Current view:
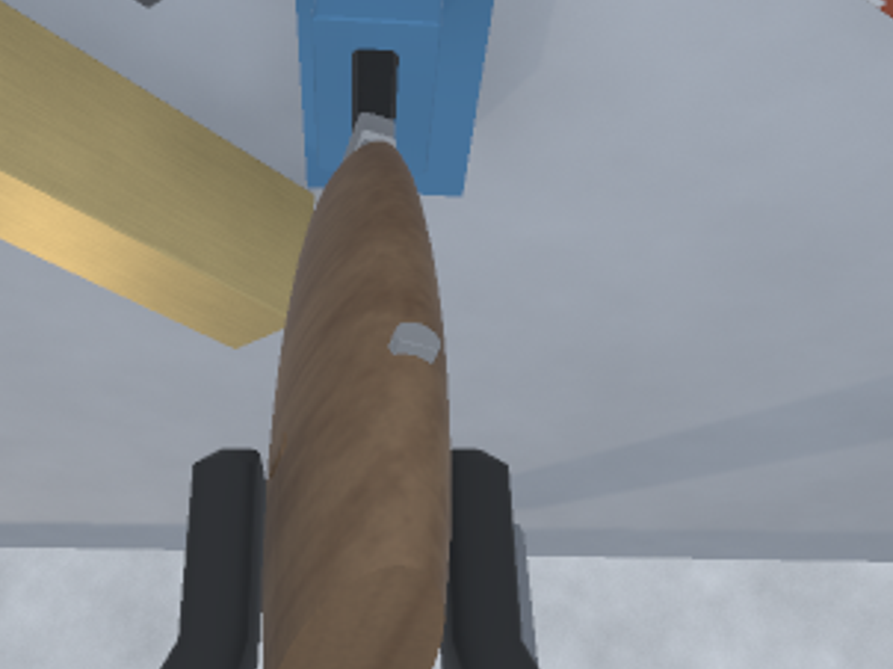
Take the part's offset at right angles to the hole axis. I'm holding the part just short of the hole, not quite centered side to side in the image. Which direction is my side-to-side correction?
Rightward.

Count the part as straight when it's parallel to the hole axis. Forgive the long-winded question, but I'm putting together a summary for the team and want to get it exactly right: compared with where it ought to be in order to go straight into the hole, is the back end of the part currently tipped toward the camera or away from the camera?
Toward

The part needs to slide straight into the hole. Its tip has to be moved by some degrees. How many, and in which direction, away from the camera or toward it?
26.1 degrees, toward the camera.

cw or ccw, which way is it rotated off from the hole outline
cw

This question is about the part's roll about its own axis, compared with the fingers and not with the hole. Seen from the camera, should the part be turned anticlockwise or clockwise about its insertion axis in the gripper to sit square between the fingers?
Anticlockwise

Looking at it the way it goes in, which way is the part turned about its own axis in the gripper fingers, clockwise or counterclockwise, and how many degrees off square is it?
18.3° clockwise

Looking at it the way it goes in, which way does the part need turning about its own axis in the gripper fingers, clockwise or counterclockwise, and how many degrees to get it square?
18.3° counterclockwise

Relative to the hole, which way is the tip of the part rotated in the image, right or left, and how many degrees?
Left, 2.7 degrees

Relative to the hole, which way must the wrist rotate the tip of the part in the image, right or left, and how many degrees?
Right, 2.7 degrees
